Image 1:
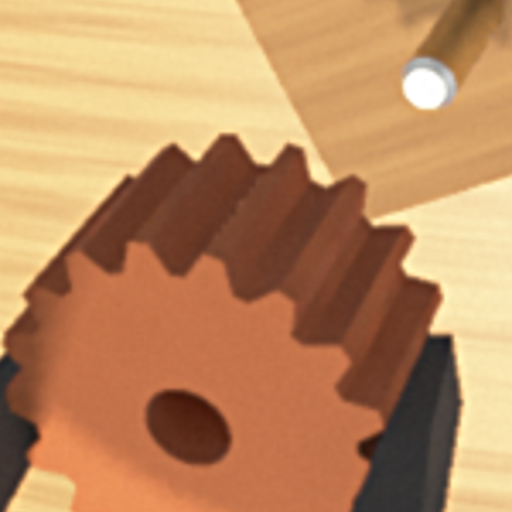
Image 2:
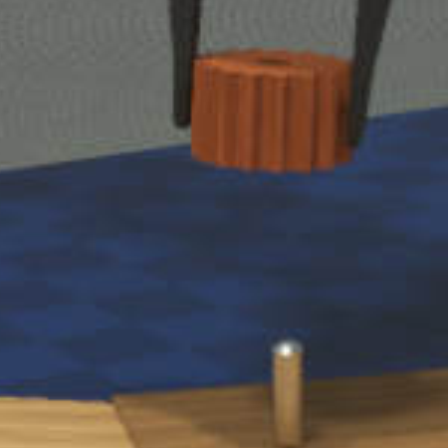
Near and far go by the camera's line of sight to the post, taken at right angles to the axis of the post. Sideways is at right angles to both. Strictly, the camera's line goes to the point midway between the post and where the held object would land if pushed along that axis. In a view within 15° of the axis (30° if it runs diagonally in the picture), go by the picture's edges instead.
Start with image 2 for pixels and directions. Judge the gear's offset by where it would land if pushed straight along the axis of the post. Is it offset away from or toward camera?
Toward
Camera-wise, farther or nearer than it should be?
Nearer
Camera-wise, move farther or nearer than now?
Farther
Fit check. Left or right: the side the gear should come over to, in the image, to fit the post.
Right
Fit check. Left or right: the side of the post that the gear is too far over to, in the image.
Left
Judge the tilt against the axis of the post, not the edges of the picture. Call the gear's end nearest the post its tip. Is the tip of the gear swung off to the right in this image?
No.
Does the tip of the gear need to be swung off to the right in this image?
Yes.
